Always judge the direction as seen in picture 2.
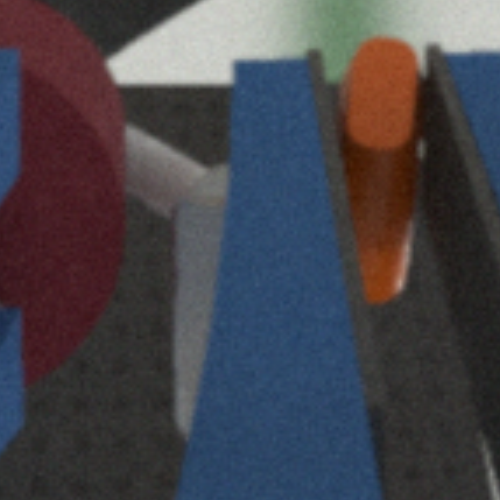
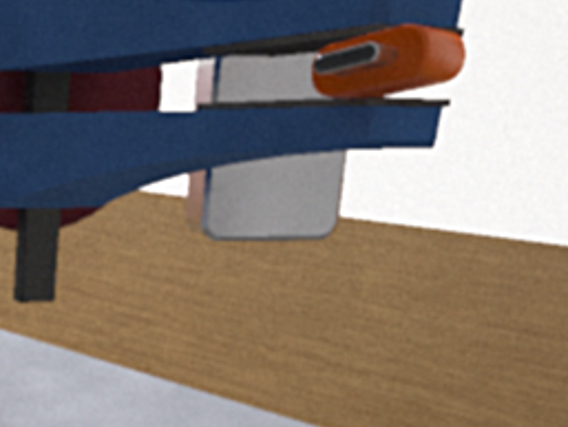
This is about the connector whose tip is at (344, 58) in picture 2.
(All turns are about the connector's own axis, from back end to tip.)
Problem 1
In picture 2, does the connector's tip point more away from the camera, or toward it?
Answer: Toward
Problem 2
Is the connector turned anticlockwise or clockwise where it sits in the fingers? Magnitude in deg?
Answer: Anticlockwise, 12 degrees
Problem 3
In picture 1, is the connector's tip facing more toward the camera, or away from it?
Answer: Away
